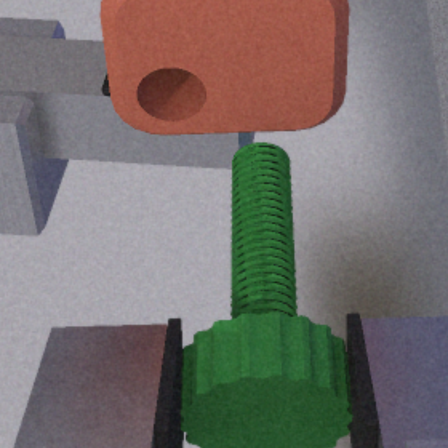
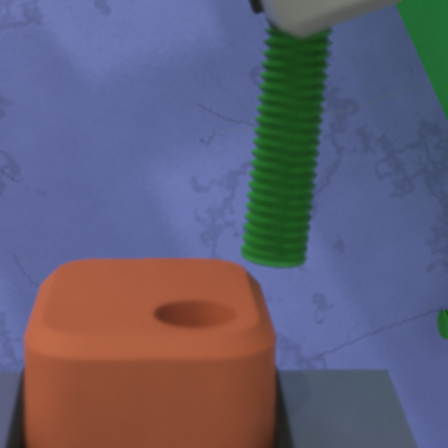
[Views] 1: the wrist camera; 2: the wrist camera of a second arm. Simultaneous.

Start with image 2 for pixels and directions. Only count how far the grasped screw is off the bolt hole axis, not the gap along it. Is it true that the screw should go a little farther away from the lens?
No
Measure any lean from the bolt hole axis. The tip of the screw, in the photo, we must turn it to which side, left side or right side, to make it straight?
right
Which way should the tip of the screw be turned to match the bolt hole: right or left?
Right
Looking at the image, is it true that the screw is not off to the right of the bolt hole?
No
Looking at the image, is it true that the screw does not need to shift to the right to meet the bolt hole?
Yes
